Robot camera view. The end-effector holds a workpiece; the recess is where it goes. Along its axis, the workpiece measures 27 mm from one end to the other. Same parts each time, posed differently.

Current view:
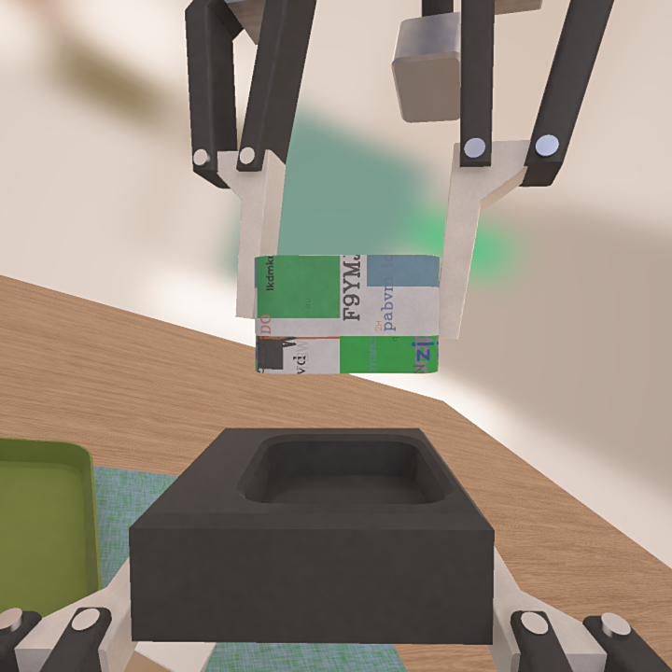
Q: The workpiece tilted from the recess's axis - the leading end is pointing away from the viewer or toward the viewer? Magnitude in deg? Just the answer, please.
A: 0.0°
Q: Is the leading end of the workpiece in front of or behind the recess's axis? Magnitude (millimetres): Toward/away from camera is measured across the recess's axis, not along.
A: 0.1 mm behind
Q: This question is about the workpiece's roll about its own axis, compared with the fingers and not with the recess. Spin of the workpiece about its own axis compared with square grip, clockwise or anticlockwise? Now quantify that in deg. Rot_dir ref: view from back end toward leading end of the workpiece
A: 17.3° anticlockwise
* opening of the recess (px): [343, 461]
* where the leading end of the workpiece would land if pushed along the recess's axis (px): [345, 461]

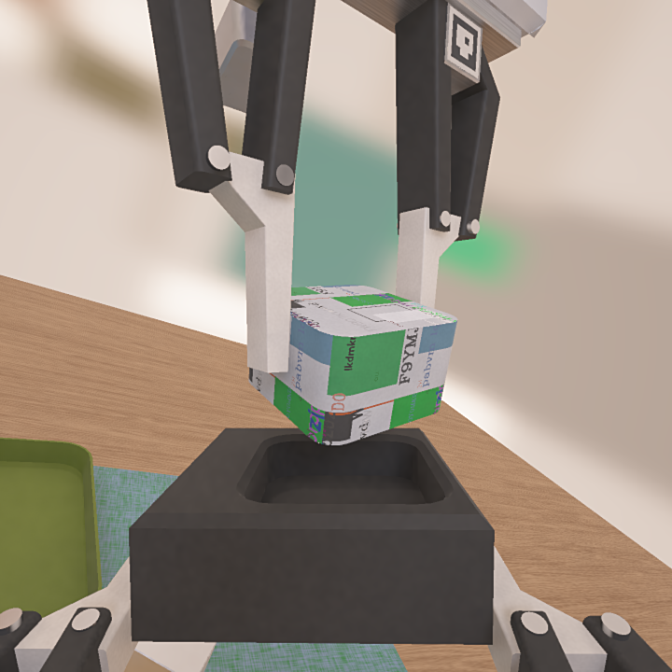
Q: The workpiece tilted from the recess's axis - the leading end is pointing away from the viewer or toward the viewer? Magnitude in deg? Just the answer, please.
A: 15.3° away
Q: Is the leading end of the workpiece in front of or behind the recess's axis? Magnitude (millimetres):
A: 6.4 mm behind
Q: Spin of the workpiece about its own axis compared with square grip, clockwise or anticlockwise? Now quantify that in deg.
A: 1.2° anticlockwise
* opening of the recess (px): [343, 461]
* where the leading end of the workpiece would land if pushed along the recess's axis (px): [342, 453]

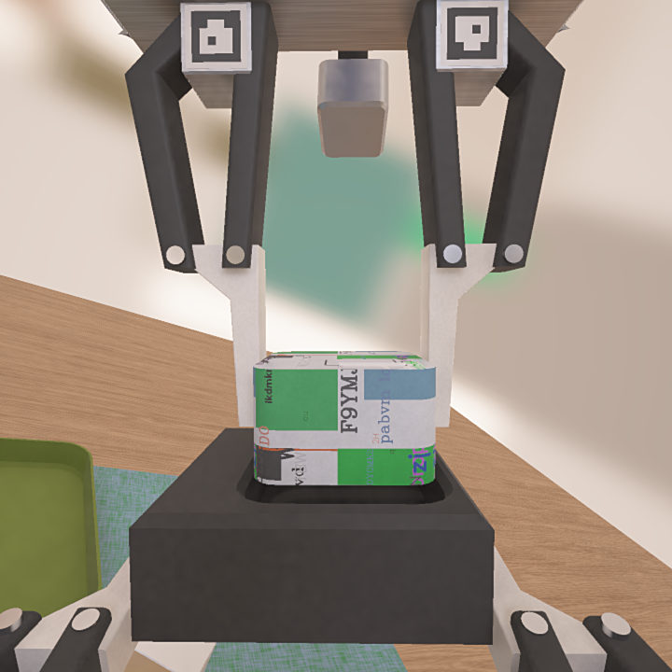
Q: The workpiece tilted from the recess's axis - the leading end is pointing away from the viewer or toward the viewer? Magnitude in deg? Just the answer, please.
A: 0.0°
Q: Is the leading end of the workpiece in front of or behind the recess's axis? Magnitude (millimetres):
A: 0.0 mm
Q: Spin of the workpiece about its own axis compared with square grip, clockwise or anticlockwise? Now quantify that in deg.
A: 0.0°
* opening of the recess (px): [343, 461]
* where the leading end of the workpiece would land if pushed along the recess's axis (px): [343, 461]

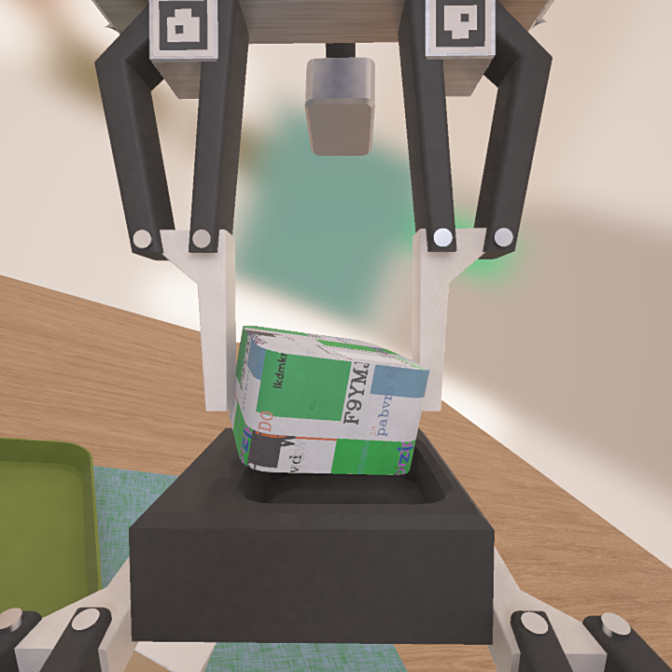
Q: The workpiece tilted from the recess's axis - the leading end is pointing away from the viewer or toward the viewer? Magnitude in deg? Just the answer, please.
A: 3.0° away
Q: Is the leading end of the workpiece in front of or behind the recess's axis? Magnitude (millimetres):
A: 0.6 mm behind
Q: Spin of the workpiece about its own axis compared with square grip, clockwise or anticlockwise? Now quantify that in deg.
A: 19.2° anticlockwise
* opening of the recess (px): [343, 461]
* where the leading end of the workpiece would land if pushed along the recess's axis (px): [312, 460]

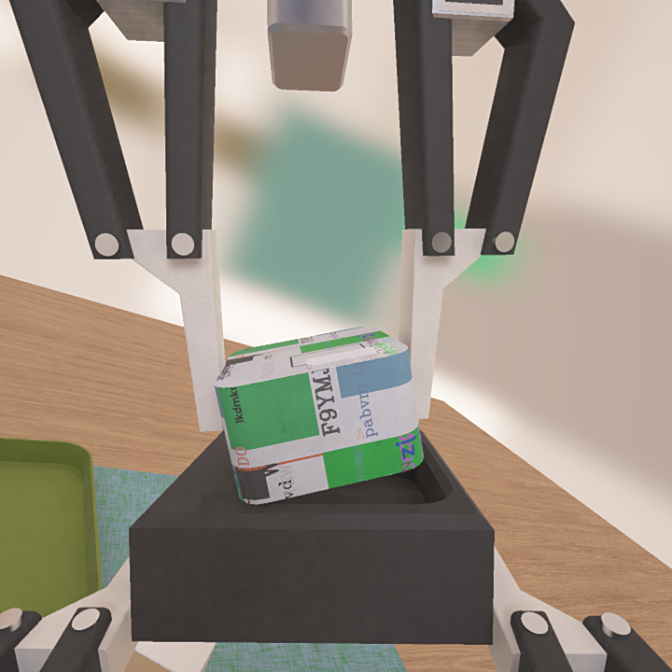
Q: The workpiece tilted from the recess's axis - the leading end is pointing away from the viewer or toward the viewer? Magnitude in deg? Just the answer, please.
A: 7.0° away
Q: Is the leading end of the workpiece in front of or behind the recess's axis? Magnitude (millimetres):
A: 4.1 mm in front
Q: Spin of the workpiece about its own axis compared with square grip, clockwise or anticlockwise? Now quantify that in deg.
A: 0.5° anticlockwise
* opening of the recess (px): [343, 461]
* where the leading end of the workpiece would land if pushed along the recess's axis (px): [325, 466]
